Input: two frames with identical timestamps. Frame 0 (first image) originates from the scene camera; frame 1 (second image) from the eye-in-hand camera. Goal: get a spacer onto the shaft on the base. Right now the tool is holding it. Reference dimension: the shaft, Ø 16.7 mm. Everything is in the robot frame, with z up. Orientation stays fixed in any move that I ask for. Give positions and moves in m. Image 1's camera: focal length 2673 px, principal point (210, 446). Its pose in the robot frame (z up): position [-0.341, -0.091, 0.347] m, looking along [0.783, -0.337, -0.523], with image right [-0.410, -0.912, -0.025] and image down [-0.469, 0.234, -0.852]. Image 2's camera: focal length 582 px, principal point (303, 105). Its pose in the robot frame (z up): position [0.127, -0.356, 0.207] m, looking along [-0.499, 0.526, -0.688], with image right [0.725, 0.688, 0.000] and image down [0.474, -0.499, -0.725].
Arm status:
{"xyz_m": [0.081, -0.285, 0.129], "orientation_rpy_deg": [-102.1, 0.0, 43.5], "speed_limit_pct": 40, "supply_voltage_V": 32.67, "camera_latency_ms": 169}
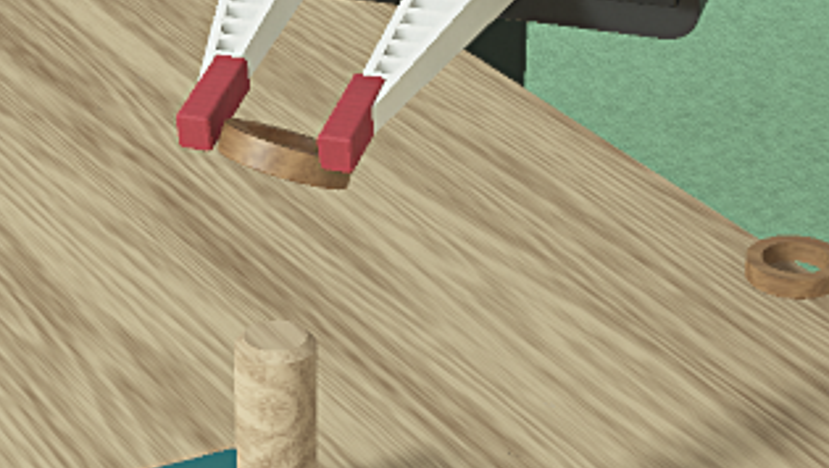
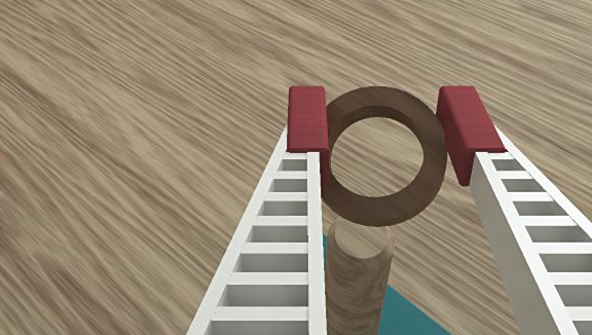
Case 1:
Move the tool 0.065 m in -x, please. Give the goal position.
[0.016, -0.285, 0.129]
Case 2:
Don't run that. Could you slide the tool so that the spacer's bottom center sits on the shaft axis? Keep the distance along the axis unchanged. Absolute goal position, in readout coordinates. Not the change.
[0.077, -0.281, 0.129]
